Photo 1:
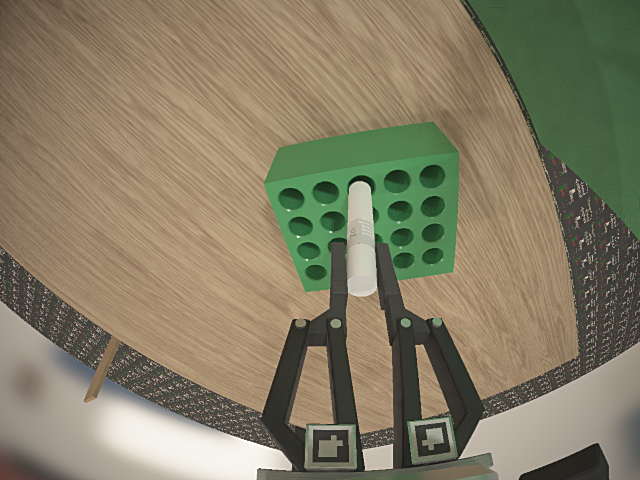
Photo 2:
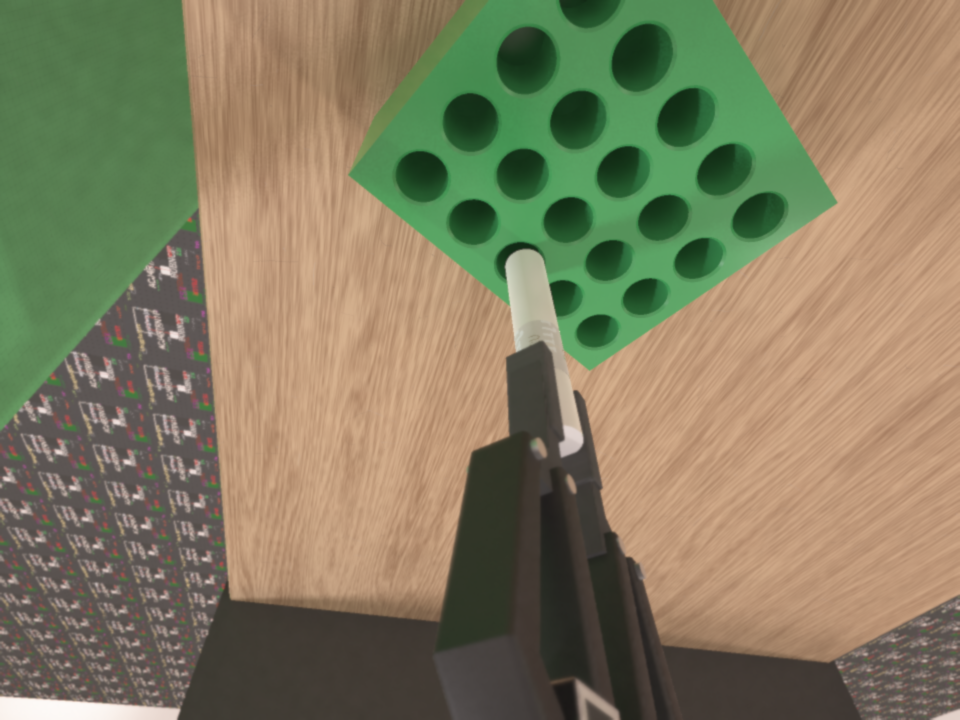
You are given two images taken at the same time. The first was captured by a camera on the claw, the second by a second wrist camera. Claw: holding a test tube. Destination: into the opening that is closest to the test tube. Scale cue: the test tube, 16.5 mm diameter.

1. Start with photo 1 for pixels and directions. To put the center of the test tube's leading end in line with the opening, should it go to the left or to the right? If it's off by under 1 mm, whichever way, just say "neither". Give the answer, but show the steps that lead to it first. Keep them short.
Tip at (359, 190), opening at (361, 187)
Gap along the axis ≈ 0.5 mm
Pushed straight in, it lands at (359, 189)
Its miss has a component of 1.8 px to the left
Scale that way ≈ 1.32 px/mm
Offset = 1.8 / 1.32 = 1.4 mm
So: Right
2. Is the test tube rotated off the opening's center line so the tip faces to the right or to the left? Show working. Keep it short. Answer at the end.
Tip at (359, 190)
50 mm back along its center line: (360, 230)
If it were straight, that would be at (364, 231)
The difference has a component of 3.5 px to the left
At about 1.6 px/mm, that's 3.5 / 1.6 = 2.2 mm
Its tail end leans asin(2.2 / 50) = 3° that way, so its tip points to the right
So: Right
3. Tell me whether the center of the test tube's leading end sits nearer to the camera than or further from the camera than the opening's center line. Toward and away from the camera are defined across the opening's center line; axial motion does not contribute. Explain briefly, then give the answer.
Photo 1: tip at (359, 190), opening at (361, 187)
Photo 2: tip at (524, 264), opening at (519, 264)
Let g be the gap along the axis, d the offset away from photo 1's camera, and s the offset to the right in photo 1
s ≈ -1.4 mm
In photo 1 it looks 1.6 mm out along the axis: 0.5 g + 0.86 d + 0.01 s = 1.6
In photo 2 it looks 0.5 mm out along the axis: 0.52 g - 0.48 d - 0.71 s = 0.5
Solving: g = 0.5 mm, d = 1.6 mm
So: Further
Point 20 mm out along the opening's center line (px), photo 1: (363, 202)
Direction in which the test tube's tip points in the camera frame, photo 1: [0.09, -0.64, 0.77]
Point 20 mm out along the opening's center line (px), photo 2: (523, 290)
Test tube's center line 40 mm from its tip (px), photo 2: (534, 323)
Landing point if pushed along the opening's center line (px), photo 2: (524, 264)
